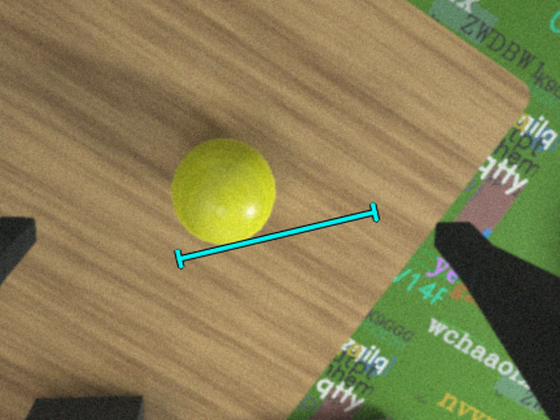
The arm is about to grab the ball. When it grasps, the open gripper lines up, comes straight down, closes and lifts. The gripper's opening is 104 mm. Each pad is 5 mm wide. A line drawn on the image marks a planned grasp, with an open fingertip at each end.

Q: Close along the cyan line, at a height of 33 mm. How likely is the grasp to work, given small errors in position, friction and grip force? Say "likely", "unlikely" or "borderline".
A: unlikely
